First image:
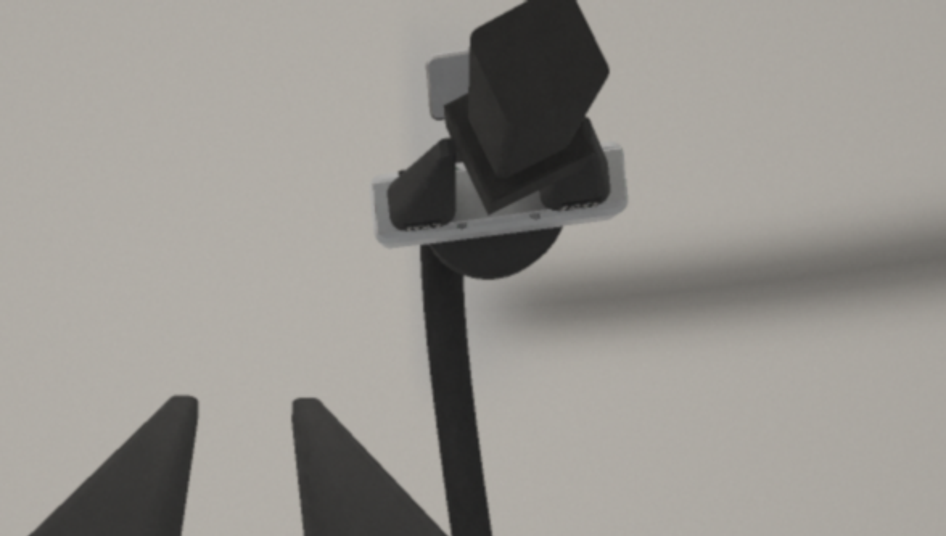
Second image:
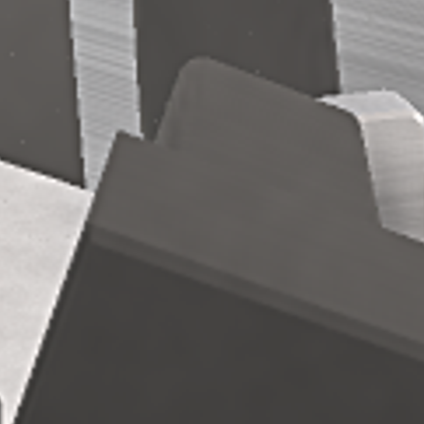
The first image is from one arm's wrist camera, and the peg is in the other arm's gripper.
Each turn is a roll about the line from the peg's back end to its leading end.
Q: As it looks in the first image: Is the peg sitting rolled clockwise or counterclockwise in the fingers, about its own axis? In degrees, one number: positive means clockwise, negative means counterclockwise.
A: -19

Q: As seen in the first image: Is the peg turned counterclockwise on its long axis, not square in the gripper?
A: Yes

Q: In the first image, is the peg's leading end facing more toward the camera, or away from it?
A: Toward

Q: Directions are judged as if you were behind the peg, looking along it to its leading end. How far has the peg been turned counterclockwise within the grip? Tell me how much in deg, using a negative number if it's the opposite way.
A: -19

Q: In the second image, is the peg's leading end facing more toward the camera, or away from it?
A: Away
